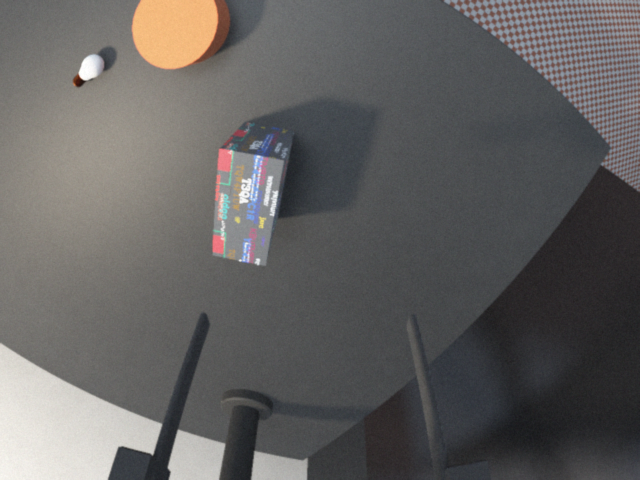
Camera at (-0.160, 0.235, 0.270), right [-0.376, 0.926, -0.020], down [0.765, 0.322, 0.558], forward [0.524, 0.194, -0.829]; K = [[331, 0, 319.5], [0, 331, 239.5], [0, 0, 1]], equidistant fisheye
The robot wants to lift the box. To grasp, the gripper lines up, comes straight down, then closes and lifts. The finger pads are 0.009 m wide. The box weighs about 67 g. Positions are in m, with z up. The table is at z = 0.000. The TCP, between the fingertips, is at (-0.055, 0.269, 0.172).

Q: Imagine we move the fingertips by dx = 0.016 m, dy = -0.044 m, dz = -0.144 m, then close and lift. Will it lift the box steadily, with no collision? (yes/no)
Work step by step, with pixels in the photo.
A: Open fingertips: (205, 185) and (313, 182)
Their height above the table: 0.028 m
Way in: clear.
The fingers overlap it by 0.044 m from their tips.
Width at the pads: 0.045 m
Once gripped, the pads press on it about 15° from head-on.
Weight: about 67 g
Center of mass: (253, 190), 0.002 m horizontally from the middle of where it's gripped
The pads can hold that.
Answer: yes

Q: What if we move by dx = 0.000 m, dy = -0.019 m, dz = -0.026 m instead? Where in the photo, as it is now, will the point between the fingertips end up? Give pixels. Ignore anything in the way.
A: (273, 273)

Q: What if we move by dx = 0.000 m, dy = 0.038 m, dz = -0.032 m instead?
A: (374, 297)
